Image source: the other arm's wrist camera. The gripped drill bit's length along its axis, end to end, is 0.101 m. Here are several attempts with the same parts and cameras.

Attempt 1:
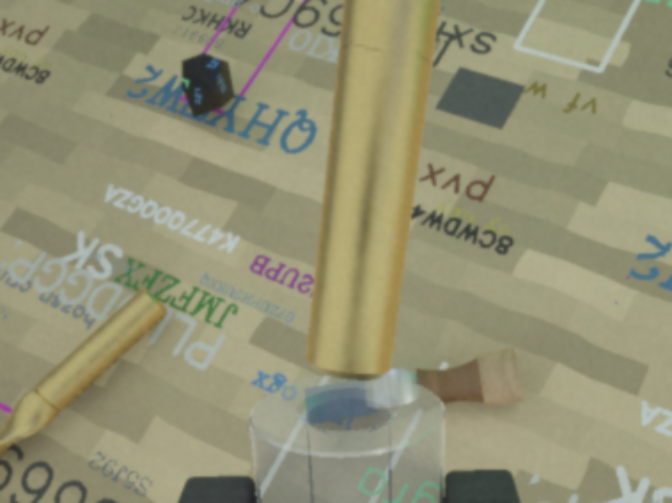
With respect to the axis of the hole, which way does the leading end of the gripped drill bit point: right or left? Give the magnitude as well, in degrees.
9 degrees left
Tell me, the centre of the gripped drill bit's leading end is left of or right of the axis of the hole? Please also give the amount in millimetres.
0.1 mm right
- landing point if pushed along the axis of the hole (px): (348, 408)

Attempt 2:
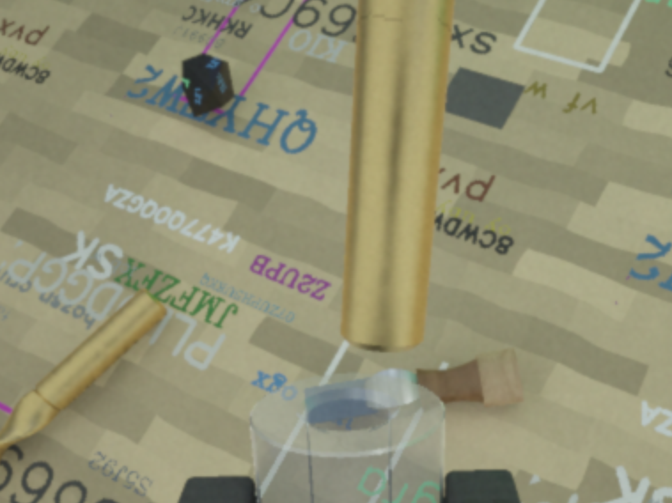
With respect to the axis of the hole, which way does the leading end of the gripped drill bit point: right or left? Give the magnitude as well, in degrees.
5 degrees left
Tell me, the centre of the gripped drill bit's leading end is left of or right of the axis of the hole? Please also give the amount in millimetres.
4.7 mm right
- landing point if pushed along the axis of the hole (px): (382, 398)

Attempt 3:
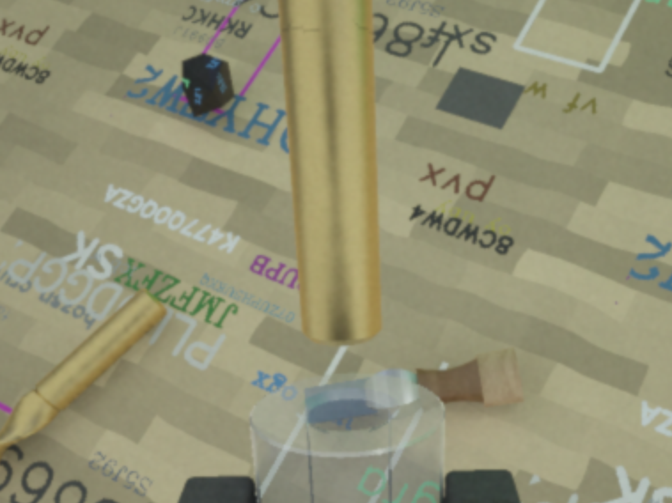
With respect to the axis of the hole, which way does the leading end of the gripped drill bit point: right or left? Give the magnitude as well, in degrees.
1 degree right
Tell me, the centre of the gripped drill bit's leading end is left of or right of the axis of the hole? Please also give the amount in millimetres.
0.4 mm left
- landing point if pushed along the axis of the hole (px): (344, 384)

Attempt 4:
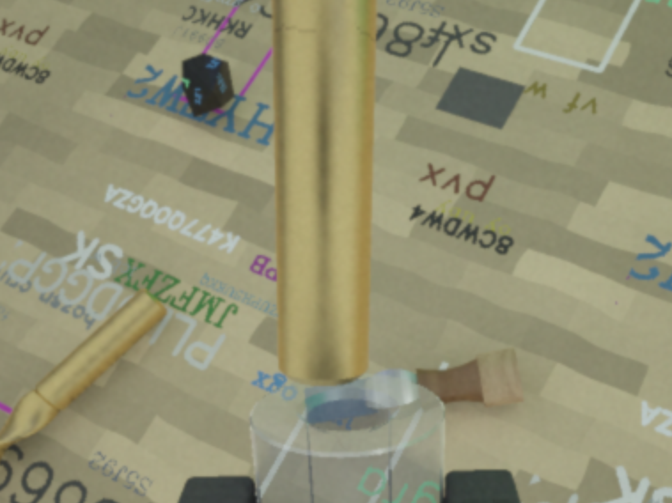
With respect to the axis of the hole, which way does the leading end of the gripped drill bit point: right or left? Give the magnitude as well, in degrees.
3 degrees left
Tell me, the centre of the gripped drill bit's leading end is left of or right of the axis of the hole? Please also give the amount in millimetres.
2.9 mm left
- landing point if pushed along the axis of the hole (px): (325, 421)

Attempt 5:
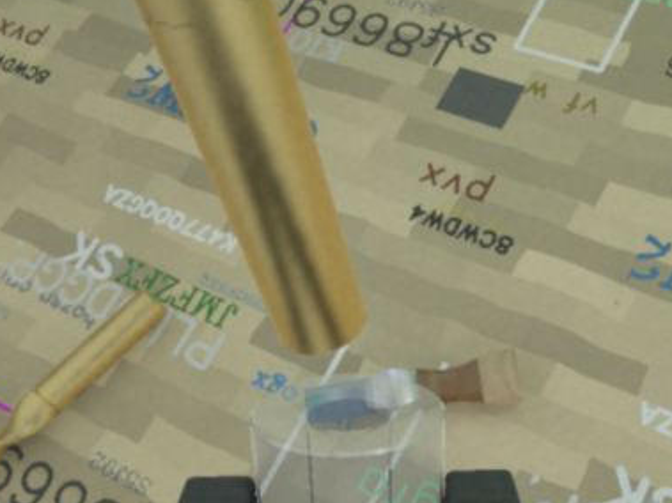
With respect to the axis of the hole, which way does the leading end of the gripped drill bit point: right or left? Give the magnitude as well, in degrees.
13 degrees right
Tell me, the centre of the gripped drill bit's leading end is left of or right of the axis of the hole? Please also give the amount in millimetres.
2.4 mm left
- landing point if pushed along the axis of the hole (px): (329, 417)

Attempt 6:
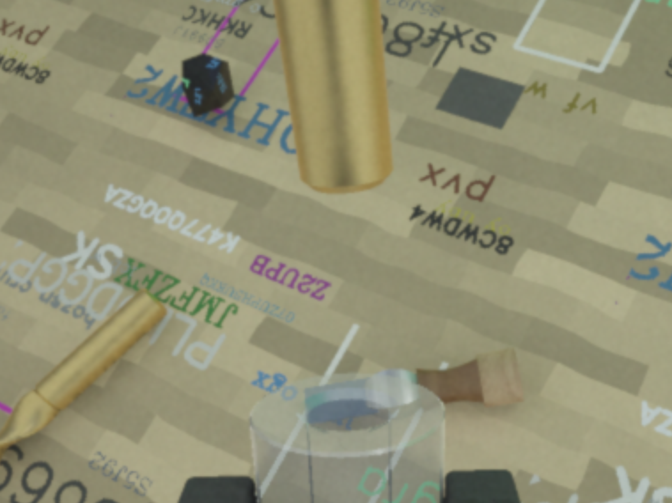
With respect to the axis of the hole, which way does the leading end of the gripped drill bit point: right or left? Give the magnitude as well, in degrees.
5 degrees right
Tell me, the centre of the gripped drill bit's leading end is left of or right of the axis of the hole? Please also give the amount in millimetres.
1.0 mm right
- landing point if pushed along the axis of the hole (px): (355, 402)

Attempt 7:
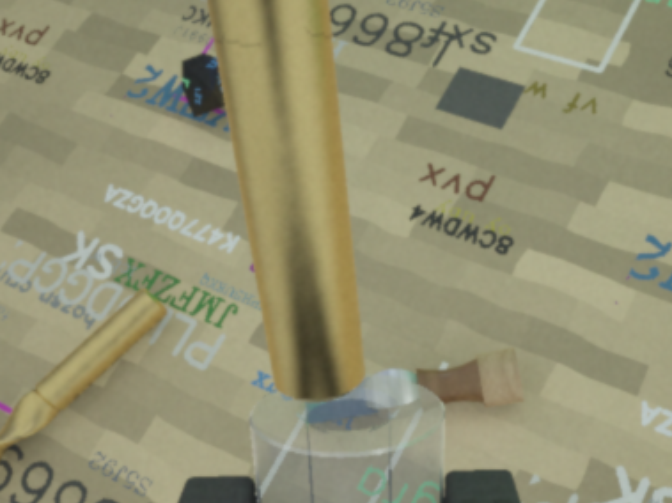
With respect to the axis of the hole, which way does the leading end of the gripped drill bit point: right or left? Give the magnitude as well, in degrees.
4 degrees right
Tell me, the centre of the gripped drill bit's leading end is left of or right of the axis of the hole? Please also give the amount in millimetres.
3.3 mm left
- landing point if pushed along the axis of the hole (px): (323, 428)

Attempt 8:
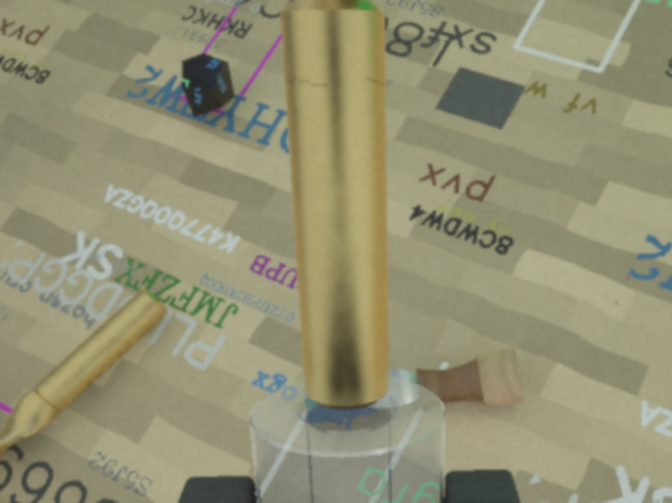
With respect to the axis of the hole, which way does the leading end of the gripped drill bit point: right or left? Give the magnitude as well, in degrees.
0 degrees
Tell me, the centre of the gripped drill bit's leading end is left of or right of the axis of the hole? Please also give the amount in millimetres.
0.0 mm
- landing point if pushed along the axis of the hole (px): (348, 408)
